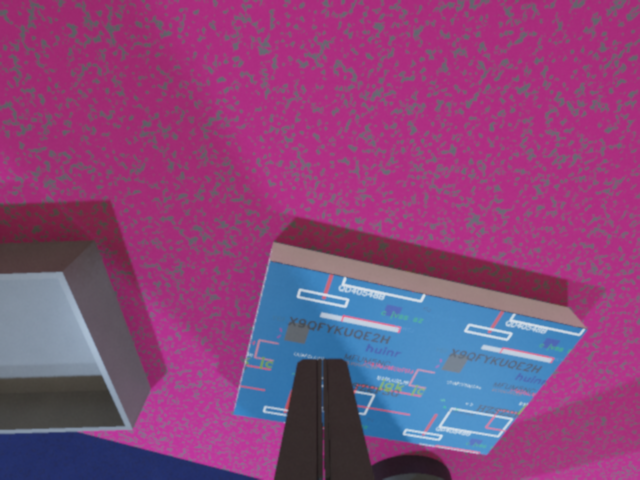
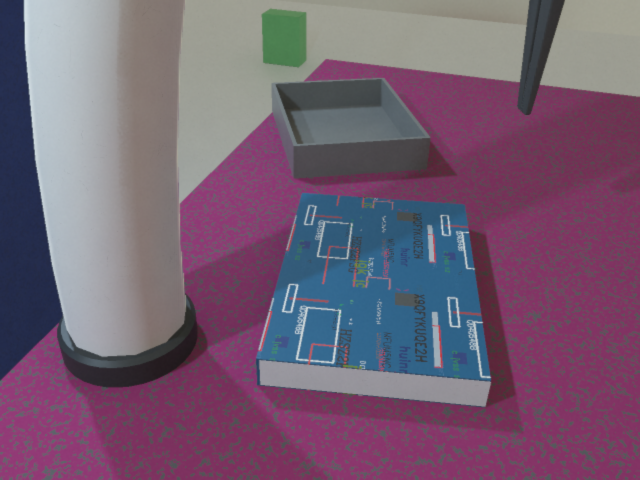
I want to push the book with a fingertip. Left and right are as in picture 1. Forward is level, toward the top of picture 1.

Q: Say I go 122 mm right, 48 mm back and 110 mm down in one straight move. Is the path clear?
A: Yes
